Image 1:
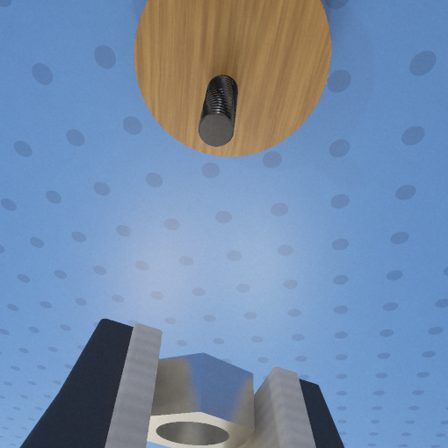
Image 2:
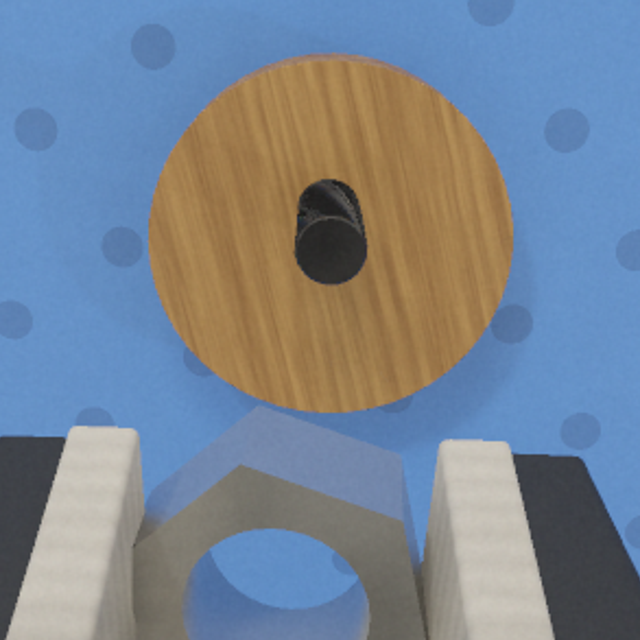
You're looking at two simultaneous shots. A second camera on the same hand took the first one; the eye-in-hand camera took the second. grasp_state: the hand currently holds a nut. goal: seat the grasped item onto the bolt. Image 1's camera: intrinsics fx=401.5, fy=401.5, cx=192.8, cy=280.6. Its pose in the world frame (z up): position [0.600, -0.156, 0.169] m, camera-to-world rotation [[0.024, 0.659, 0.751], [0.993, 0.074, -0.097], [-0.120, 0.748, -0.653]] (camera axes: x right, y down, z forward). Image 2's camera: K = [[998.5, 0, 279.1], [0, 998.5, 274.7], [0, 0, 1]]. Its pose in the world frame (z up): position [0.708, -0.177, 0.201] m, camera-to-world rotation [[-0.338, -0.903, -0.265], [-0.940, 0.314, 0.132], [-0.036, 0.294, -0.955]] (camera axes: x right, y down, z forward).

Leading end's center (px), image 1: (196, 379)
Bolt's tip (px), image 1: (215, 131)
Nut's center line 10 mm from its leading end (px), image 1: (192, 433)
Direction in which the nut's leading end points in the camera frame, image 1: [0.07, -0.78, 0.62]
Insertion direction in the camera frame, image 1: [0.12, -0.75, 0.65]
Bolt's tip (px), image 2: (331, 251)
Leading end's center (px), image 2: (288, 536)
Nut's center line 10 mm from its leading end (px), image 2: (275, 612)
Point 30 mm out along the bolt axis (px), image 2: (334, 313)
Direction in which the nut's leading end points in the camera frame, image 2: [0.10, -0.26, 0.96]
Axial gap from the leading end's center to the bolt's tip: 87 mm
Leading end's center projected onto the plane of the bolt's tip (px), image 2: (303, 241)
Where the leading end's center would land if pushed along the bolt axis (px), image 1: (226, 140)
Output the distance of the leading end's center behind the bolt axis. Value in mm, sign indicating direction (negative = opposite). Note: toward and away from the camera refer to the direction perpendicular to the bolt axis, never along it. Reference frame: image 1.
3
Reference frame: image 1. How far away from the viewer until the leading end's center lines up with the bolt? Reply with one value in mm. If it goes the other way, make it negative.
-3
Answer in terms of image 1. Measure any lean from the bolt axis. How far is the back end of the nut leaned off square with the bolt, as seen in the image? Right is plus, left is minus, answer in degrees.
3°
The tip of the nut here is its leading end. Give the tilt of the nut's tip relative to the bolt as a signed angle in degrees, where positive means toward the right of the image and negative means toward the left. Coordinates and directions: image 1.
-3°
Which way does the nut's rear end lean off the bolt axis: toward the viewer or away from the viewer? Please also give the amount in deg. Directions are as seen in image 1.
Away, 3 degrees
